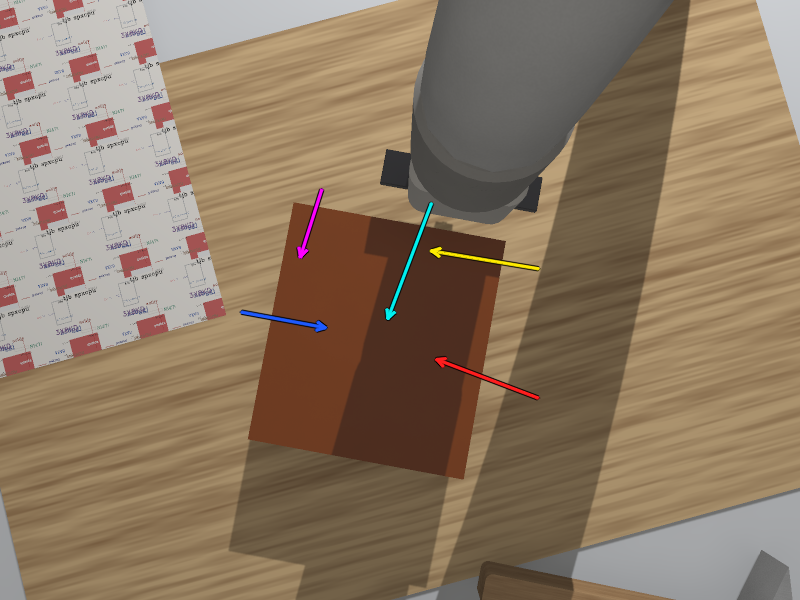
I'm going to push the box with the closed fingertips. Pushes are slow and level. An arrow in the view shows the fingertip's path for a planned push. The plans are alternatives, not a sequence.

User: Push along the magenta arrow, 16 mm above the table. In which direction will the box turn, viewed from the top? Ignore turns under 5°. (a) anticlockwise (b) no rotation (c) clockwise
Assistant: a

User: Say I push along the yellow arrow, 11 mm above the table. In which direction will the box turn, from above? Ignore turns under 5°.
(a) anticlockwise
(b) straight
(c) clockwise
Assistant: a
